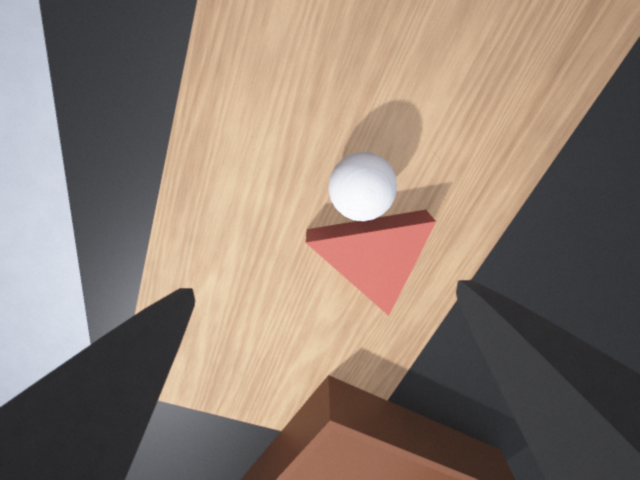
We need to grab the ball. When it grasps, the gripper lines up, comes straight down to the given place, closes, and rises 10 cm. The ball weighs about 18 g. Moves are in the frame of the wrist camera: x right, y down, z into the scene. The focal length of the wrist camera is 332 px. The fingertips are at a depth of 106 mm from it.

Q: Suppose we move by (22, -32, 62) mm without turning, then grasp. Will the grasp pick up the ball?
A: No.

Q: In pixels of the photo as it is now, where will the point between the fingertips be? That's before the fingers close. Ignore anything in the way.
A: (367, 209)

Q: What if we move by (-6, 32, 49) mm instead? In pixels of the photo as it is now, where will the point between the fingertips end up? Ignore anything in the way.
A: (311, 343)

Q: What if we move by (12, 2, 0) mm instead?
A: (363, 297)

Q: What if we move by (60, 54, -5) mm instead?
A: (522, 471)

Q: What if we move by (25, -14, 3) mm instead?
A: (399, 245)

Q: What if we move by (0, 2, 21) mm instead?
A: (324, 287)

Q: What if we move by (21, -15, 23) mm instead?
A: (377, 243)

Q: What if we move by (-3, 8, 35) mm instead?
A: (316, 297)

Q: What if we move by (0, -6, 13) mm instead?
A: (324, 268)
